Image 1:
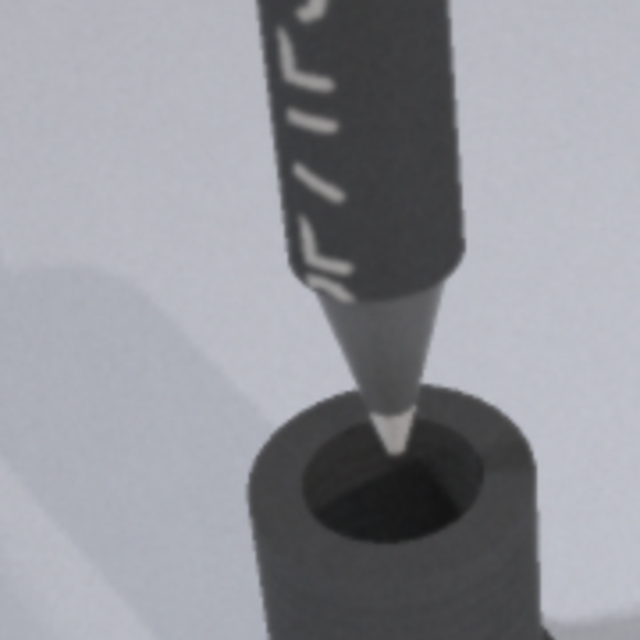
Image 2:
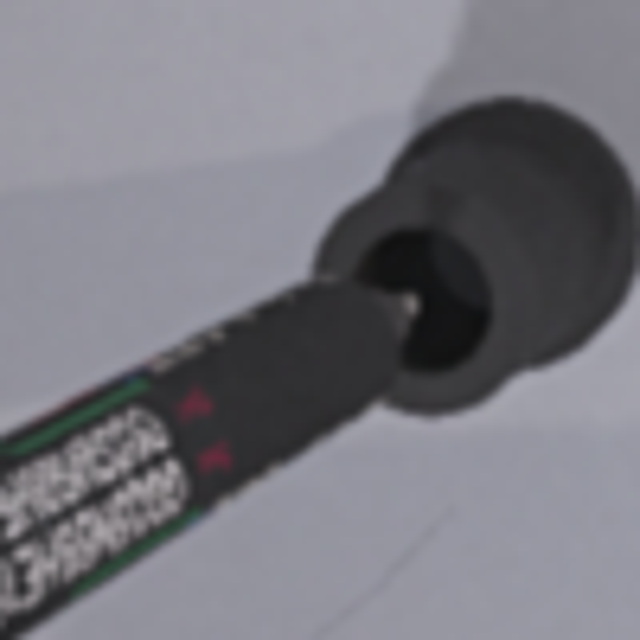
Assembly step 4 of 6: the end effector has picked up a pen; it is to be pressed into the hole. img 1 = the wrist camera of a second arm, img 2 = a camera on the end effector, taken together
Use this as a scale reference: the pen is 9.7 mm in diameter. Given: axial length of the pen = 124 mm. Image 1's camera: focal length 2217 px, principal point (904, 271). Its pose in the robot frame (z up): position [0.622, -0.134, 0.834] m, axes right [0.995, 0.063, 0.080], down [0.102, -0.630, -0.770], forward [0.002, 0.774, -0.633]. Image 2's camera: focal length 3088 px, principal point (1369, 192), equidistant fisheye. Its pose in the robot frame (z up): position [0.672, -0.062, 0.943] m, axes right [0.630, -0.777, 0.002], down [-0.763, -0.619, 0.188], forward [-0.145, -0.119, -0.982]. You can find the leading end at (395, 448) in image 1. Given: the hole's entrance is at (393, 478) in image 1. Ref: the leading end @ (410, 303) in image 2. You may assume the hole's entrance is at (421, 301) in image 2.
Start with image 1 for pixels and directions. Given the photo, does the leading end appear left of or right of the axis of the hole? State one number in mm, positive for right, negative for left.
0.3

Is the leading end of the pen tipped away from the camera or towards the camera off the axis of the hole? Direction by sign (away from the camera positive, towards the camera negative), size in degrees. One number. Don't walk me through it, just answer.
-4

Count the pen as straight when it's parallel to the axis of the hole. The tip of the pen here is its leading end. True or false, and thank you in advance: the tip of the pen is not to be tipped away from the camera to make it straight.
False
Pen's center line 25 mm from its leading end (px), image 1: (362, 91)
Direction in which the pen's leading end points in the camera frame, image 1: [-0.06, 0.81, 0.58]
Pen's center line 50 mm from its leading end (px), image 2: (97, 484)
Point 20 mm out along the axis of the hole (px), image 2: (331, 369)
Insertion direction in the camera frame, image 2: [0.00, -0.19, 0.98]
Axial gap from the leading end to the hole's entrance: 2.4 mm
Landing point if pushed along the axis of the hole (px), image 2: (420, 296)
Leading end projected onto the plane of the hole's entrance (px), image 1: (398, 476)
